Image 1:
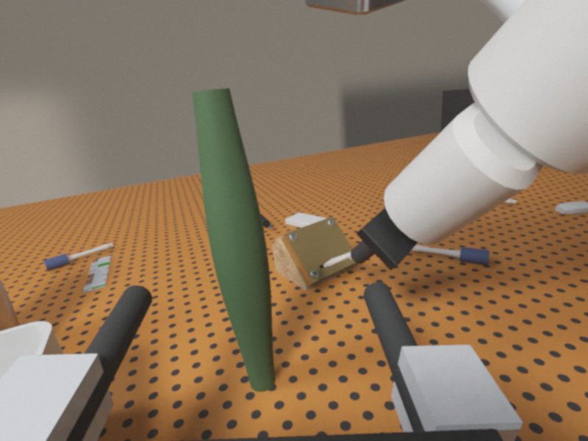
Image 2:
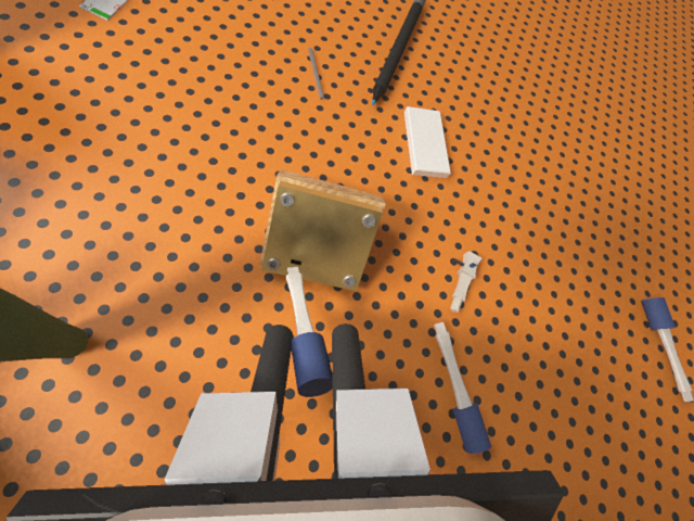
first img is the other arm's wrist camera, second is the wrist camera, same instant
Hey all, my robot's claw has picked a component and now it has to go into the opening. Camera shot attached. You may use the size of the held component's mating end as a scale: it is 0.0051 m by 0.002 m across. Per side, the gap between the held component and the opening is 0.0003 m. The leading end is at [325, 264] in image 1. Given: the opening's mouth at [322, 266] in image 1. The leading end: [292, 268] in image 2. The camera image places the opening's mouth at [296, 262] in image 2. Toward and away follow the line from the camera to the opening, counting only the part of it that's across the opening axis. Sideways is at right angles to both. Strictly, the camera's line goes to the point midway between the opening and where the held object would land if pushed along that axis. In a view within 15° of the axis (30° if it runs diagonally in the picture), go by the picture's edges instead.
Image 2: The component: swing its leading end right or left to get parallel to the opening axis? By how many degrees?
15° right

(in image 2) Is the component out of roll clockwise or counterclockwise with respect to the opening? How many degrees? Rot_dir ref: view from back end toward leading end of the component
Unclear from this view: probably between 2° clockwise and 27° counterclockwise. A closer look or another angle would help.

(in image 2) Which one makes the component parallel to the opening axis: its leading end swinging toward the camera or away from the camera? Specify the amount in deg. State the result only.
12° away

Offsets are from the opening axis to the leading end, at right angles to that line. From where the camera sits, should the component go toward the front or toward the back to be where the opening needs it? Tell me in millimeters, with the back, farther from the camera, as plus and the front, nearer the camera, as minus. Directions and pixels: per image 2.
-0.9 mm

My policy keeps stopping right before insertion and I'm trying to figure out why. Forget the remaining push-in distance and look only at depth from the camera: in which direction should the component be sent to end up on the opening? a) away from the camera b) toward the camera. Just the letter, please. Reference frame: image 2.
b

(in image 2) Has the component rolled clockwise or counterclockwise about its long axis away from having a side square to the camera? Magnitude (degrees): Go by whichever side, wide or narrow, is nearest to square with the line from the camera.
Unclear from this view: somewhere between 28° clockwise and 1° counterclockwise. A closer look or another angle would help.

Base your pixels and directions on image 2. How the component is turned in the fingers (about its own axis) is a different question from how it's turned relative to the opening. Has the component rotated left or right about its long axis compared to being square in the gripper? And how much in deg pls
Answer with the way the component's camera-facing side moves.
Unclear from this view: probably between 20° left and 8° right. I'd look again from closer, or from another side.
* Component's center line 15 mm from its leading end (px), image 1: [339, 259]
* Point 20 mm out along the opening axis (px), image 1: [333, 255]
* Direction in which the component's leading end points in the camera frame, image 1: [-0.62, 0.37, 0.69]
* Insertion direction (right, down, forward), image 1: [-0.33, 0.49, 0.81]
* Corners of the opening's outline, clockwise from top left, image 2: [291, 258], [302, 261], [300, 265], [290, 263]
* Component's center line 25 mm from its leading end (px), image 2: [300, 305]
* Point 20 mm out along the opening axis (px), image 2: [292, 281]
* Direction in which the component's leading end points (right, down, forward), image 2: [-0.25, -0.64, 0.73]
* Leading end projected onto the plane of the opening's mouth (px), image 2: [293, 263]
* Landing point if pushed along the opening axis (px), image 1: [322, 267]
